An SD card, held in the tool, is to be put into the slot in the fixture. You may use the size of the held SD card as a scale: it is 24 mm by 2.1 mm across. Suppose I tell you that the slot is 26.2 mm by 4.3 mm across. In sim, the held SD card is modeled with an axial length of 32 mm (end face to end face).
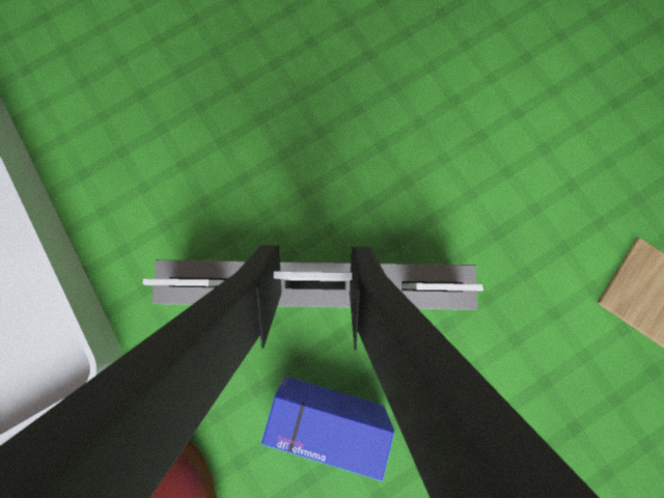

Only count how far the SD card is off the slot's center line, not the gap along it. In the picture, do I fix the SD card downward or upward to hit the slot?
Fix it downward in the picture.
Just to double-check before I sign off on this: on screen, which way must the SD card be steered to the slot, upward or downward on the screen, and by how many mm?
Downward, 2.8 mm
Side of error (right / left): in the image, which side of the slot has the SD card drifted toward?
Right
